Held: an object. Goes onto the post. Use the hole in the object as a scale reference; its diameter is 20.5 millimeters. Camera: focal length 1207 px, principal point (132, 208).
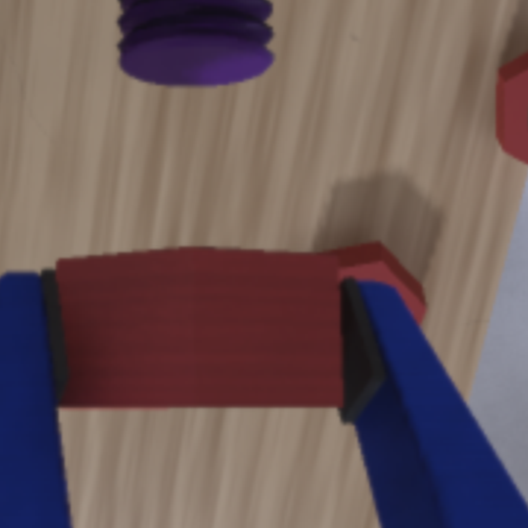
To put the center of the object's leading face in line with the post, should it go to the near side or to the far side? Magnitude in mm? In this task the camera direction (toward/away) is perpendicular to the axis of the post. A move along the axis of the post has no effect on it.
0.0 mm
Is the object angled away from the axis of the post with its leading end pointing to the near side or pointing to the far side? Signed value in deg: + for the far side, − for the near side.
0.0
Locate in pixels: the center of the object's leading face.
(198, 265)
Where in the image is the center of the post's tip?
(195, 67)
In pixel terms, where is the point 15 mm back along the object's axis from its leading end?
(200, 390)
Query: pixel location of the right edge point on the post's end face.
(268, 66)
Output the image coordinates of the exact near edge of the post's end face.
(195, 46)
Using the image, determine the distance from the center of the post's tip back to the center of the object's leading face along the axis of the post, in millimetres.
24.9 mm
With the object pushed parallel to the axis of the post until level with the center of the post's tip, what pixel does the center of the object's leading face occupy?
(195, 67)
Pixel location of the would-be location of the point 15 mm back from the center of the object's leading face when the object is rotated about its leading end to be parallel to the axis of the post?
(200, 390)
